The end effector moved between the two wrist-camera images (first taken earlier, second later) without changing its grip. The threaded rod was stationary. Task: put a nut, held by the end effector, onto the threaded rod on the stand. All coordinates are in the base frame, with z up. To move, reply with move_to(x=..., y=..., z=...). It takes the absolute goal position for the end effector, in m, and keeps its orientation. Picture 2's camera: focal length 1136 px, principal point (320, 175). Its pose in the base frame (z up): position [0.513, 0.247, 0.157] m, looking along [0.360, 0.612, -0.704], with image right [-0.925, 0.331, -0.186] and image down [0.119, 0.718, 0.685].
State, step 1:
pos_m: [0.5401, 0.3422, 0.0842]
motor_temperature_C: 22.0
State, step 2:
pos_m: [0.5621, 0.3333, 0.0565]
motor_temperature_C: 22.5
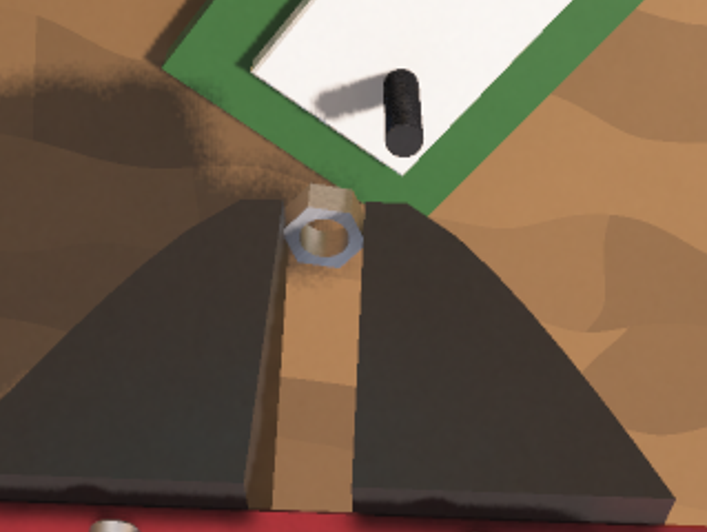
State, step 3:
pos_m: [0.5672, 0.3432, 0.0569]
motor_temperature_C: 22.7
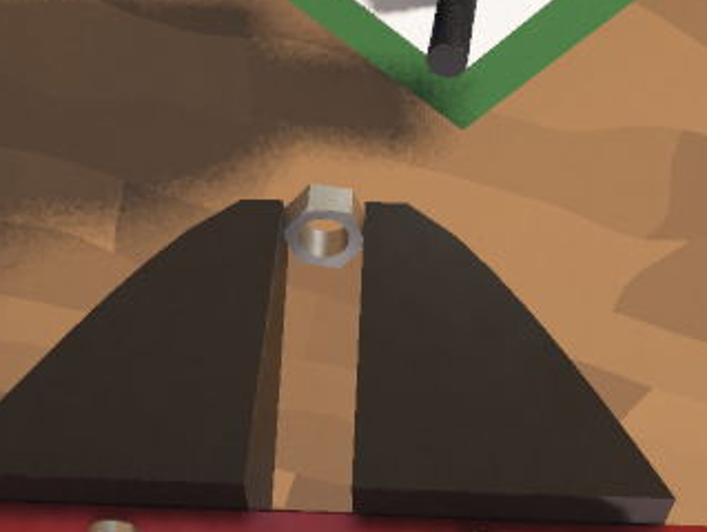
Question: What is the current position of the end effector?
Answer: [0.5672, 0.3432, 0.0569]

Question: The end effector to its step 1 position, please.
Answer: move_to(x=0.5401, y=0.3422, z=0.0842)

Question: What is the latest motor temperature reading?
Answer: 22.7 C

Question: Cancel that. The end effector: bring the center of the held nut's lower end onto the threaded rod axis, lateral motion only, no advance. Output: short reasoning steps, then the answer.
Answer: Now at [0.5672, 0.3432, 0.0569]
Move by [-0.0153, -0.0047, 0.0000]
x: 0.5672 - 0.0153 = 0.5519
y: 0.3432 - 0.0047 = 0.3385
z: 0.0569 + 0.0000 = 0.0569
Final answer: move_to(x=0.5519, y=0.3385, z=0.0569)

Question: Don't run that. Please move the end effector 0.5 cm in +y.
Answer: move_to(x=0.5672, y=0.3482, z=0.0569)
